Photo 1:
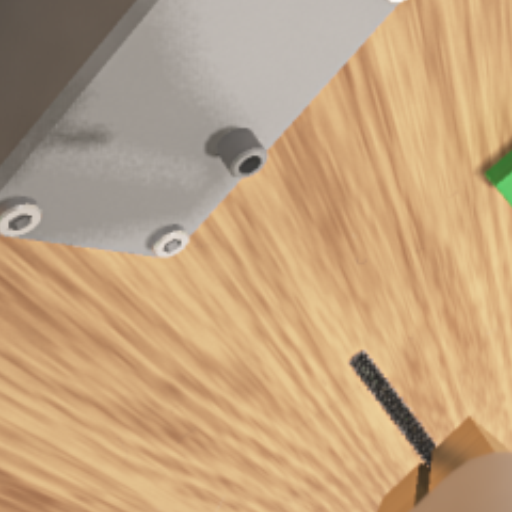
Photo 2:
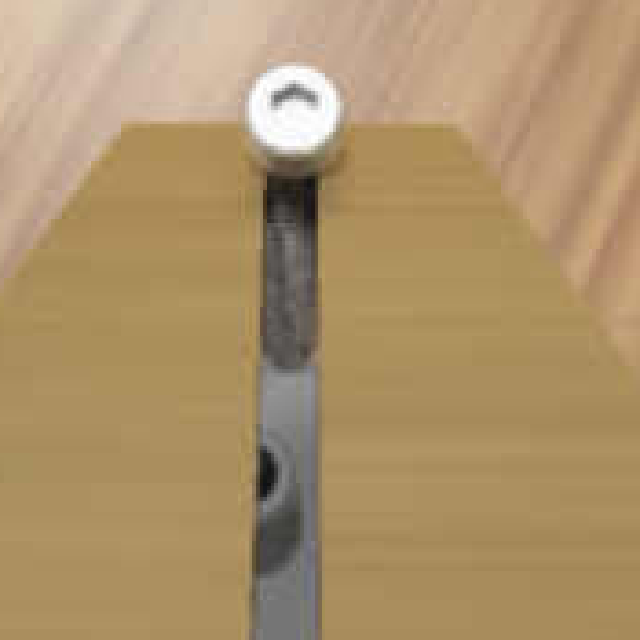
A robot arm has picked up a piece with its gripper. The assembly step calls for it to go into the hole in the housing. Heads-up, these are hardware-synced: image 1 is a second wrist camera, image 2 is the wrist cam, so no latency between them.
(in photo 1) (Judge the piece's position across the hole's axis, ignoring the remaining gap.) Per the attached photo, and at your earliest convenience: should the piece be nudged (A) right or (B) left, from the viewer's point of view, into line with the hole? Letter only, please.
A

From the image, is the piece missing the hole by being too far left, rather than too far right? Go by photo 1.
Yes

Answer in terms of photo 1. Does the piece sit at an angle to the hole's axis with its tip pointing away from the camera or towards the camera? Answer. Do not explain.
towards

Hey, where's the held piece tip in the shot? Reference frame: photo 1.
(356, 356)

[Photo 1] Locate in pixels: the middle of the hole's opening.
(250, 165)

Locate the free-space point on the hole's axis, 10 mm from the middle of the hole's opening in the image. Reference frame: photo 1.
(282, 213)

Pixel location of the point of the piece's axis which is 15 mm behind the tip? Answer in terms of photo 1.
(427, 449)

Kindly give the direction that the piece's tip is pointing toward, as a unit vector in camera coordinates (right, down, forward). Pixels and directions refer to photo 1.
[-0.63, -0.71, 0.32]

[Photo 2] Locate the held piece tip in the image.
(288, 346)

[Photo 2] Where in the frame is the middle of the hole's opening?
(249, 473)

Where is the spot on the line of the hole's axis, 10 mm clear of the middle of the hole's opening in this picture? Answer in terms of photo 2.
(247, 437)

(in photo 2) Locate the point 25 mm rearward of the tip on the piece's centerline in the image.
(293, 117)

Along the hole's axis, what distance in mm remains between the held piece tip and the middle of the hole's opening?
34 mm

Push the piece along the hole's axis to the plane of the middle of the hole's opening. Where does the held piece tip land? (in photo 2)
(286, 484)

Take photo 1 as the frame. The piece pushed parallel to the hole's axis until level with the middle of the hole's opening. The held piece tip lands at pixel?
(236, 175)
